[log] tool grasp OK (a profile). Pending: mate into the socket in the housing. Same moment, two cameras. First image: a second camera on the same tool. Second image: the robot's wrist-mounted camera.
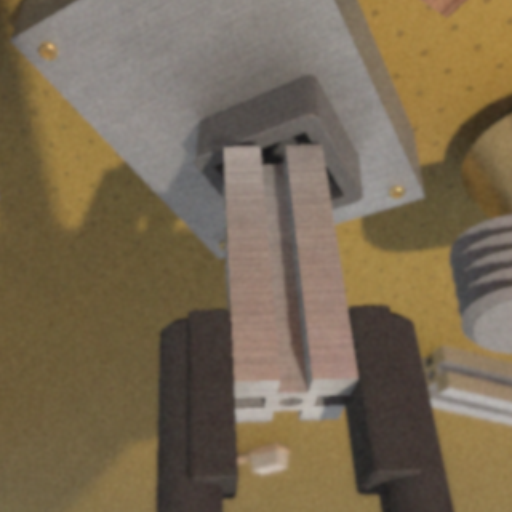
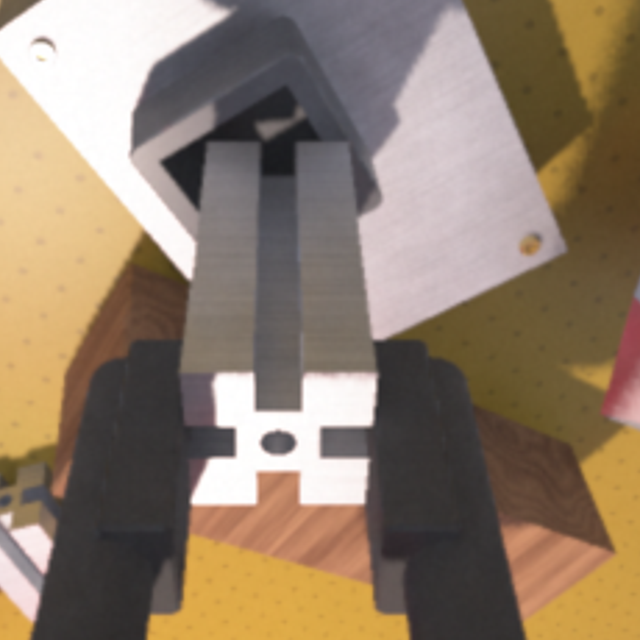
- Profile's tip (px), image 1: [269, 178]
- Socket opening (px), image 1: [280, 181]
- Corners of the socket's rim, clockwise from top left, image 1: [213, 166], [305, 131], [344, 195], [259, 223]
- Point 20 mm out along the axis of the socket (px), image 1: [280, 253]
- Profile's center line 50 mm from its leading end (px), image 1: [290, 398]
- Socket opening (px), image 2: [260, 180]
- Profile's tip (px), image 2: [278, 203]
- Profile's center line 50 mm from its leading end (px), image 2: [278, 438]
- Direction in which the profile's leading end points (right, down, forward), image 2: [0.00, -0.69, 0.73]
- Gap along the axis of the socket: 2.0 mm
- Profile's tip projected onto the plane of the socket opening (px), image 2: [277, 196]
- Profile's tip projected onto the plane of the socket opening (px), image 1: [269, 171]
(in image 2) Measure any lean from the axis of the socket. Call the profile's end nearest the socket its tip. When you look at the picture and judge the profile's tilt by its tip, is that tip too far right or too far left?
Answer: The tip is too far right.
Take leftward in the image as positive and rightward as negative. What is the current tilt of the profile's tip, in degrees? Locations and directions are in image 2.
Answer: -5°
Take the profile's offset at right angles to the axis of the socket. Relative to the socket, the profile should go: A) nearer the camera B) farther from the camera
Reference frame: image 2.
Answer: A
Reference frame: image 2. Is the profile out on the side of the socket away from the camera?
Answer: Yes
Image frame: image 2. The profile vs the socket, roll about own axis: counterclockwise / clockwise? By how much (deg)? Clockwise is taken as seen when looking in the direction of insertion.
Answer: Clockwise, 30°
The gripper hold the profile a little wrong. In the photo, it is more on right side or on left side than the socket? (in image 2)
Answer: Right side
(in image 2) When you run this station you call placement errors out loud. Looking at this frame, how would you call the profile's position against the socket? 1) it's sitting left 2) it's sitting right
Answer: 2
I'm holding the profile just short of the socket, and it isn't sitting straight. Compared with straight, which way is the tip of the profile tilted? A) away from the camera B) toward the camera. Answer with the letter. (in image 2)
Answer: A
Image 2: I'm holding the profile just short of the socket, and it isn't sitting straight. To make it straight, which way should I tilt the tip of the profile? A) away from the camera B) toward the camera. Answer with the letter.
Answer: B
